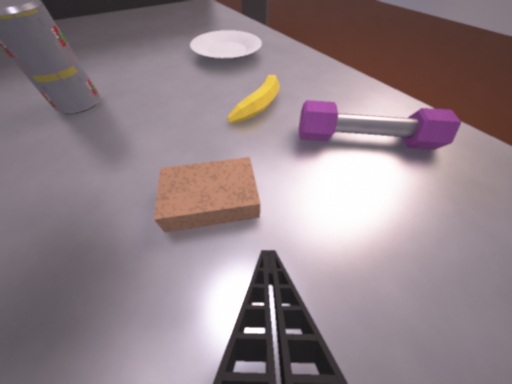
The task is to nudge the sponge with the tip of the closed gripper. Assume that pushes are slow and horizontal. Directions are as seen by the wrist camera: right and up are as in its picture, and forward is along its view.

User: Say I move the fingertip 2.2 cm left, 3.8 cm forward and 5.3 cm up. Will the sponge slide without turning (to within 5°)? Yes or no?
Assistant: No

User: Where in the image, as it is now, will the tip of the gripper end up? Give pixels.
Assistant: [243, 190]

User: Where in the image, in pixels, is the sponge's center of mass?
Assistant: [209, 192]

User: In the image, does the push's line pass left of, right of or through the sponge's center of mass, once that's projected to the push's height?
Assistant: Right of it

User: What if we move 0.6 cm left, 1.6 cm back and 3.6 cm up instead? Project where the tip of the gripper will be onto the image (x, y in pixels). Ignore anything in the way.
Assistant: [261, 213]

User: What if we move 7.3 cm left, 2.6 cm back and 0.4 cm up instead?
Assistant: [164, 260]

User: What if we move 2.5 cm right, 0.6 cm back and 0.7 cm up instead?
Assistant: [300, 248]
